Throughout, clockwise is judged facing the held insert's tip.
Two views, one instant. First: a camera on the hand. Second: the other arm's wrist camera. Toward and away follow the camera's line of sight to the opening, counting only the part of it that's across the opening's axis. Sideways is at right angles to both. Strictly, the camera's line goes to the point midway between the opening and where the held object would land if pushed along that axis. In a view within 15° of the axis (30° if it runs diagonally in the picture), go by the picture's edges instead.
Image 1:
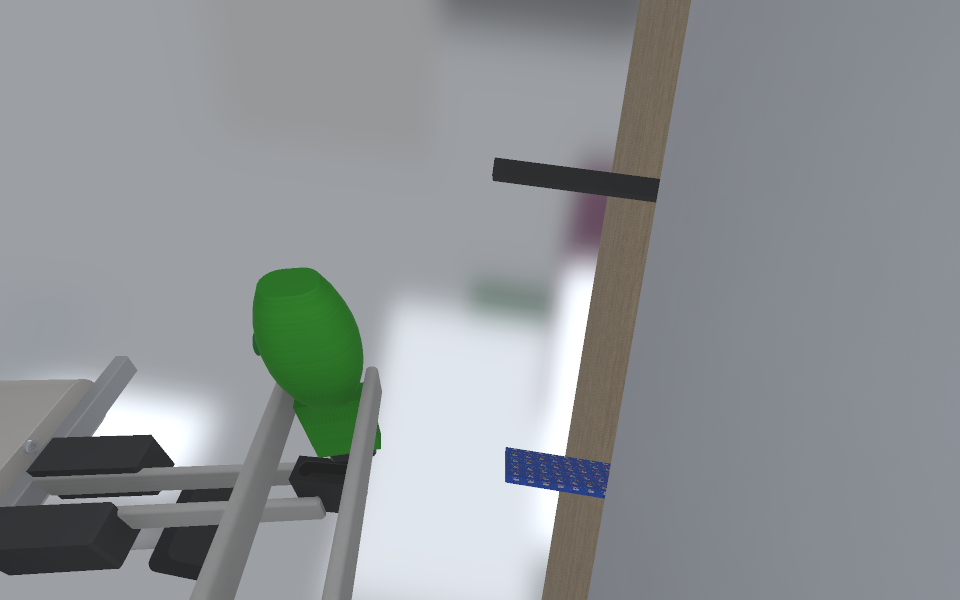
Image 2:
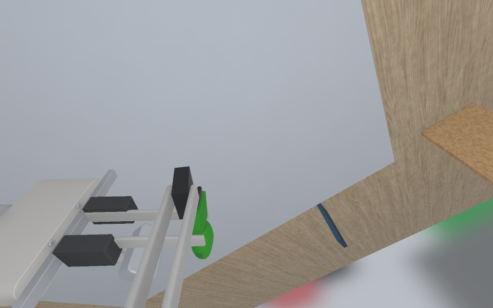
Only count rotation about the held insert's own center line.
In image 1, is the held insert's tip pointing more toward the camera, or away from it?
away

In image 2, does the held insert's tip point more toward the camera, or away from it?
toward

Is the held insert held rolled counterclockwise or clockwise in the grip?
clockwise

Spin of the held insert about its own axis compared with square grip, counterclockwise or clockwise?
clockwise
